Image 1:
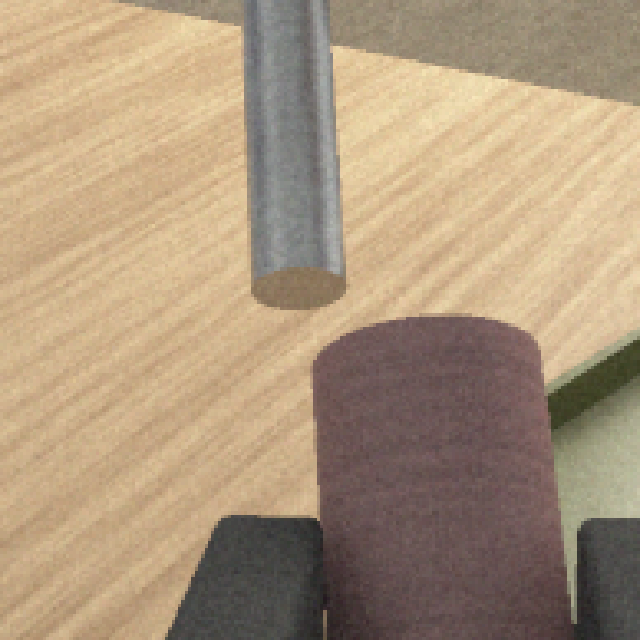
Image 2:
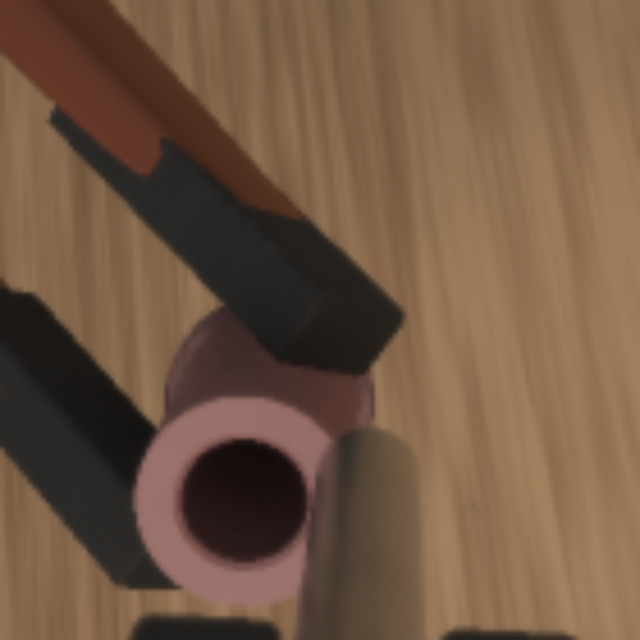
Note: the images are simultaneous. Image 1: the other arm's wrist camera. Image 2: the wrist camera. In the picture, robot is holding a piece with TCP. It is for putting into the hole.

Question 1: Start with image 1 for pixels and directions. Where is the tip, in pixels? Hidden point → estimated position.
(299,289)

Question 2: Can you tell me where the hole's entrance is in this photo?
(426,364)

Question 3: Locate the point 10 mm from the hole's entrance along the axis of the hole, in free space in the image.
(417,259)

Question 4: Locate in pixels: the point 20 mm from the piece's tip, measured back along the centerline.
(289,102)

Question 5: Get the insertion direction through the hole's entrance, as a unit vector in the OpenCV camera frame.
[0.09, 0.90, -0.42]

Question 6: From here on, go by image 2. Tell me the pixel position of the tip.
(368,478)

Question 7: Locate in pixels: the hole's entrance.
(244,502)

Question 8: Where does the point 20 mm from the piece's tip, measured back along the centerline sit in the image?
(364,548)

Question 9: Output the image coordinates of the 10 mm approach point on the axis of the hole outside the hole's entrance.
(235,535)

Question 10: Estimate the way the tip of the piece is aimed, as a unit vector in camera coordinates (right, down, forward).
[-0.02, -0.18, 0.98]

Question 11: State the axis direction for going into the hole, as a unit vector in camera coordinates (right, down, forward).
[-0.02, -0.18, 0.98]

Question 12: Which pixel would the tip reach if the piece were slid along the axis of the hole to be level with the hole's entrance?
(370,445)

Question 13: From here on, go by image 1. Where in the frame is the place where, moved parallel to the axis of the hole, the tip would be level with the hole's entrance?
(305,402)

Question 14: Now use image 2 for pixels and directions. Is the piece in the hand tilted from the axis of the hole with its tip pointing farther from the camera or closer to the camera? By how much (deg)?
0°

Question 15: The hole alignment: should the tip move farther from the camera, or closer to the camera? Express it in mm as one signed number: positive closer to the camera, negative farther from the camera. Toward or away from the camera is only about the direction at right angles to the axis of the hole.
-7

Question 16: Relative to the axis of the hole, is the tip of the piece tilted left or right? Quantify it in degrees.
0°
